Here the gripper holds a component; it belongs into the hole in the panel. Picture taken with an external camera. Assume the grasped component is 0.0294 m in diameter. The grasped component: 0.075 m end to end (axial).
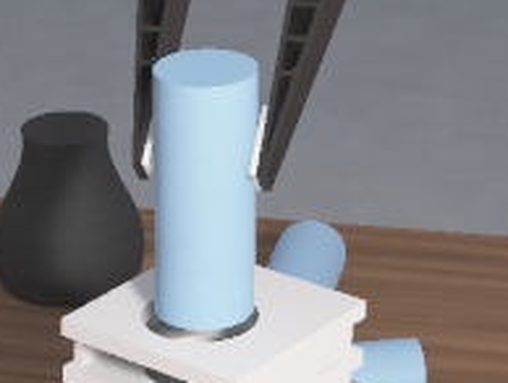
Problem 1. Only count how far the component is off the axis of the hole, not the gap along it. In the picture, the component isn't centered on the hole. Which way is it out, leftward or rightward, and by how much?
Rightward, 1.3 mm
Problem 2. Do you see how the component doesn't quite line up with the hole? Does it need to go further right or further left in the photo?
It needs to go further left.
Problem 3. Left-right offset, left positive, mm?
-1.3 mm
